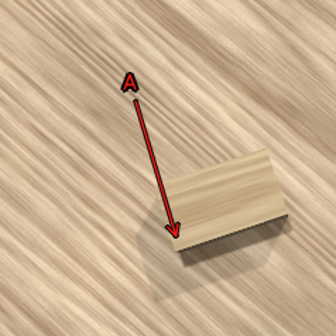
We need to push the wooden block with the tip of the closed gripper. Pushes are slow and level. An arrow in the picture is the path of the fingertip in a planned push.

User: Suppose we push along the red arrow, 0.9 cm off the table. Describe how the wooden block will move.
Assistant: It slides, and turns counterclockwise by about 45° (seen from above).

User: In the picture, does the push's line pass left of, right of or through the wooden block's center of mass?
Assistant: Left of it

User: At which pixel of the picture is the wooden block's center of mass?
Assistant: [222, 201]

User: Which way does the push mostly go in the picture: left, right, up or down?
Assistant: down

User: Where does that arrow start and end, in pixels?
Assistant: From [135, 100] to [175, 236]
